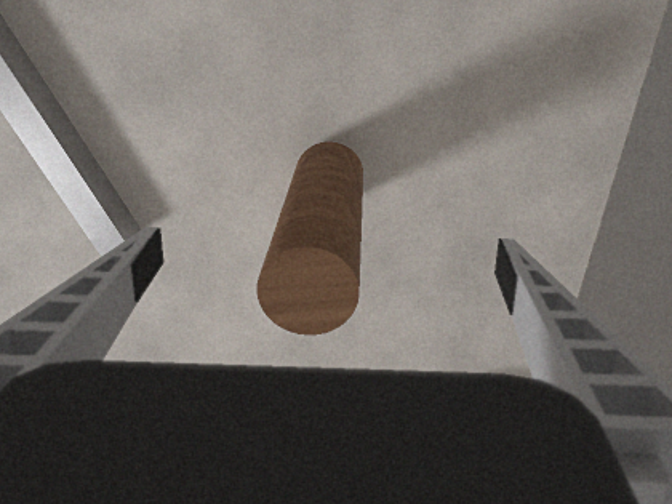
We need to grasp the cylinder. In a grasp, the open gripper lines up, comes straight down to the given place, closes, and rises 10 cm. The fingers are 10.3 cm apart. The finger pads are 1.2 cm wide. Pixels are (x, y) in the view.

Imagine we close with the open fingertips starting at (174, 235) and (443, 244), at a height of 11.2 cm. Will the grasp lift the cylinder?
No
